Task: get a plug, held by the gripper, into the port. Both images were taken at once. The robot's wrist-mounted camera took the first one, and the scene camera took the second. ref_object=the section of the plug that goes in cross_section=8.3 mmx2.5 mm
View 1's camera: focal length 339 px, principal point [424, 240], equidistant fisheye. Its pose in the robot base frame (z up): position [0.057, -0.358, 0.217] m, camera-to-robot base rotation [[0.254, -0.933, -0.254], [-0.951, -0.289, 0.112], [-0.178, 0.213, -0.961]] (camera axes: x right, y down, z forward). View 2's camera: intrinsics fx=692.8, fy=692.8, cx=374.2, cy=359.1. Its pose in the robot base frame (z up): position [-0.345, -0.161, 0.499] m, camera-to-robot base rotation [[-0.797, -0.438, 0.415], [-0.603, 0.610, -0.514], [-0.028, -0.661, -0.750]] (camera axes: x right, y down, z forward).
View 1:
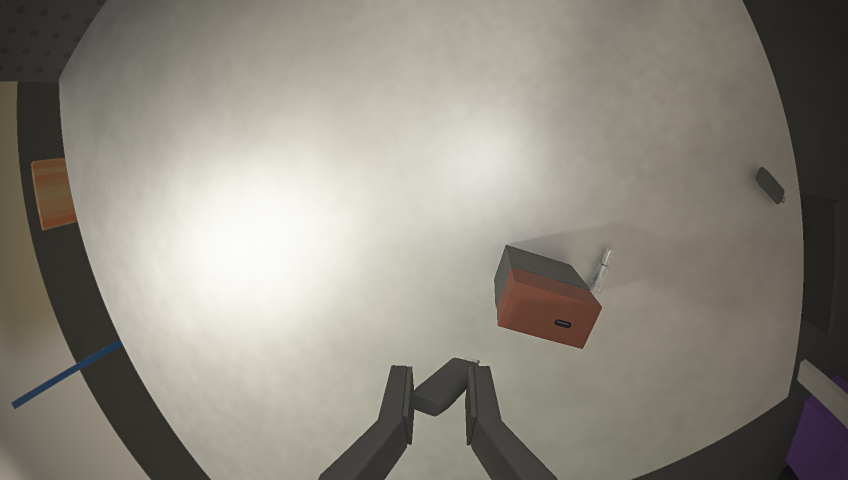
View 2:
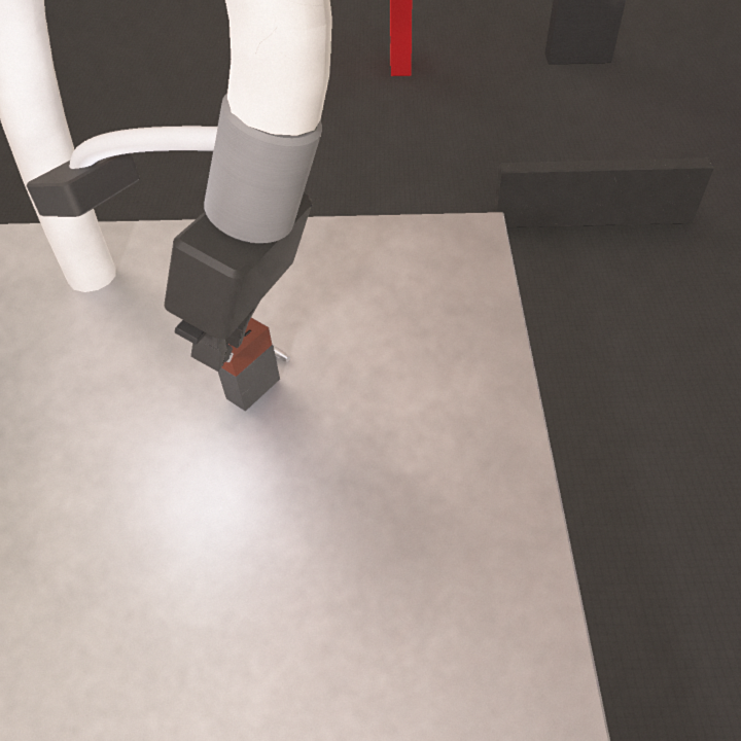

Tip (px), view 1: [472, 360]
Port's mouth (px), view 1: [562, 323]
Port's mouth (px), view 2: [247, 333]
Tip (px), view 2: [230, 357]
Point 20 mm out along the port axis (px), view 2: [243, 316]
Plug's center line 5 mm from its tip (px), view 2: [227, 355]
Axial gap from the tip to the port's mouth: 17 mm
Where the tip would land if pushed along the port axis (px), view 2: [234, 371]
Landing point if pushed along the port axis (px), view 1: [473, 341]
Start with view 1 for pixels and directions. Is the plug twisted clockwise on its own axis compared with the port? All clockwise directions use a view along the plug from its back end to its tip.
No
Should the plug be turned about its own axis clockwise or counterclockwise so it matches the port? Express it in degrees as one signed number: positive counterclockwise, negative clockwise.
-16
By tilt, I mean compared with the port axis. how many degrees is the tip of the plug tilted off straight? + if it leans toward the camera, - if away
-11°
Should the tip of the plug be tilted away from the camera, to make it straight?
No
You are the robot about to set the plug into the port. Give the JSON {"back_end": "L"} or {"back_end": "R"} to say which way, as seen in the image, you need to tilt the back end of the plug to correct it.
{"back_end": "R"}
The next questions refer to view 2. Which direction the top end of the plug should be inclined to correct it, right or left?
It should be inclined to the right.
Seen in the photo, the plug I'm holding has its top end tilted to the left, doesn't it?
Yes
